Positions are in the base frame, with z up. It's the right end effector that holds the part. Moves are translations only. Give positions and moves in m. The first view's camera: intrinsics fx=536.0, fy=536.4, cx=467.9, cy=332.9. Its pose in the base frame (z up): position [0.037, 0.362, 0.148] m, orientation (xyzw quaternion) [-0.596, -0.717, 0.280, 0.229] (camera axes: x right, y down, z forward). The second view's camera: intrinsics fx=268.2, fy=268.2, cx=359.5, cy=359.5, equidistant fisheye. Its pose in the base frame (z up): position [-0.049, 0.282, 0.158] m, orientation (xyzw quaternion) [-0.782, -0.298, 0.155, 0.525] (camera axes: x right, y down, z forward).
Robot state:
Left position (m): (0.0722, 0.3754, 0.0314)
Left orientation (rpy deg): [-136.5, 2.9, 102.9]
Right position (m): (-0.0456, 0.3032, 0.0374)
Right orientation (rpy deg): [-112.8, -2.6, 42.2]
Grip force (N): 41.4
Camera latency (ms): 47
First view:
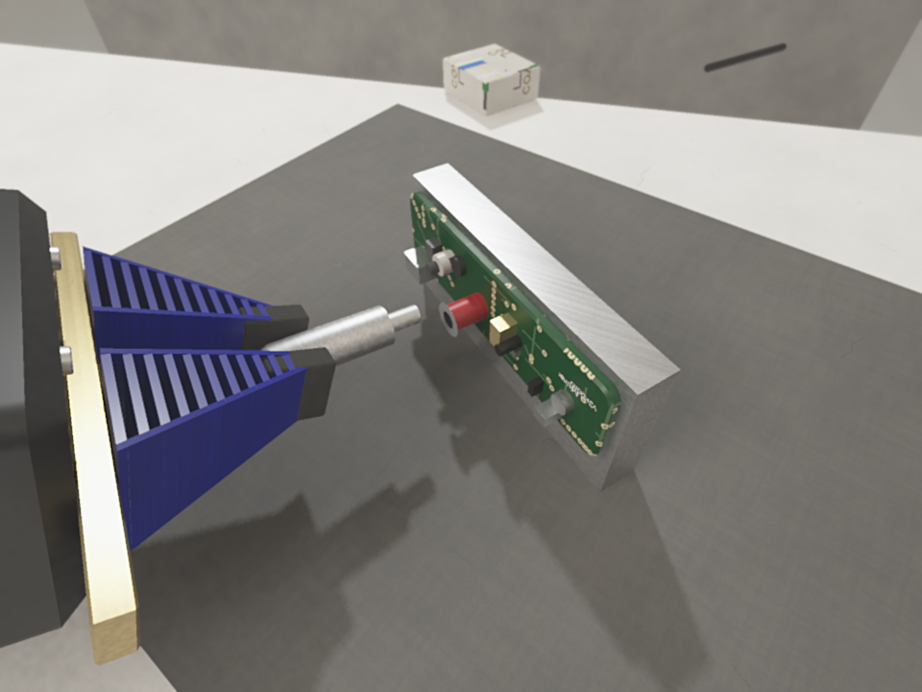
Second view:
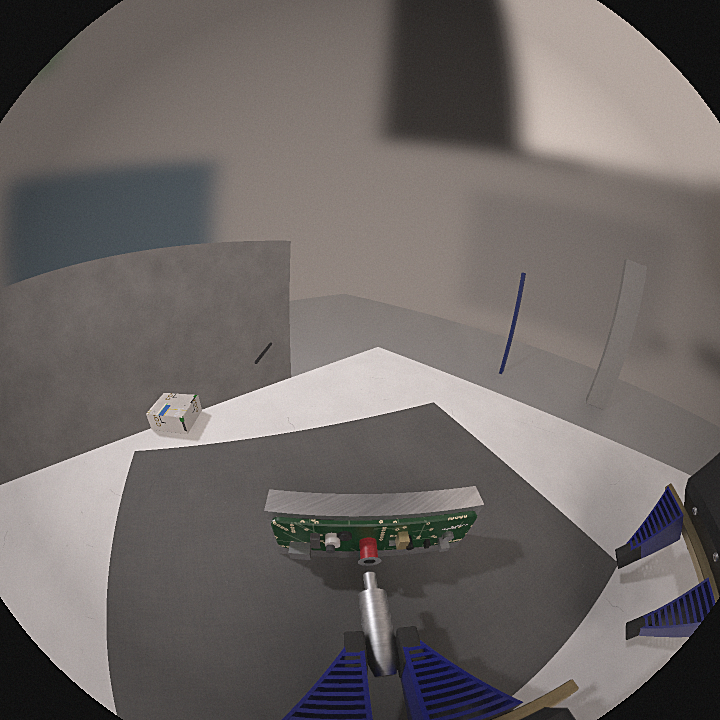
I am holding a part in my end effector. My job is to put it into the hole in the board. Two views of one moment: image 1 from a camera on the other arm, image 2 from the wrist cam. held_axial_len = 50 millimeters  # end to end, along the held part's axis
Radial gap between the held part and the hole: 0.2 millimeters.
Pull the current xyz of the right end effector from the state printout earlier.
(-0.0456, 0.3032, 0.0374)
